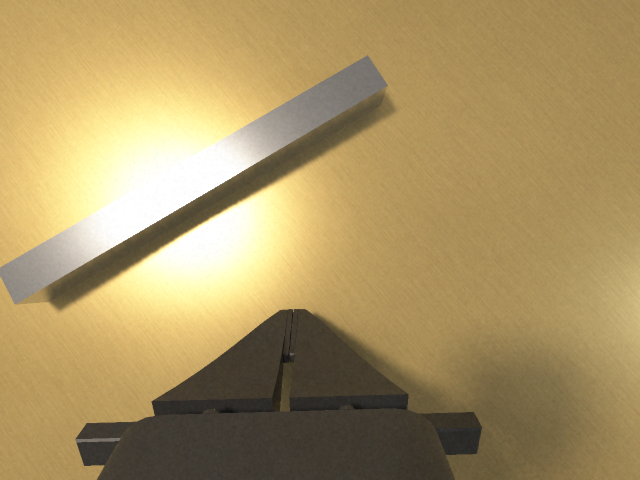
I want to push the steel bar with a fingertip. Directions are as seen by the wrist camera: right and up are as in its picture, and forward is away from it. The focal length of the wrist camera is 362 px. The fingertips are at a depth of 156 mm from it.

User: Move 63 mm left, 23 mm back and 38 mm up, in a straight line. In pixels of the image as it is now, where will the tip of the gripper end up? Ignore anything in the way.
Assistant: (116, 222)

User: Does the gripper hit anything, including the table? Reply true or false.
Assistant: false
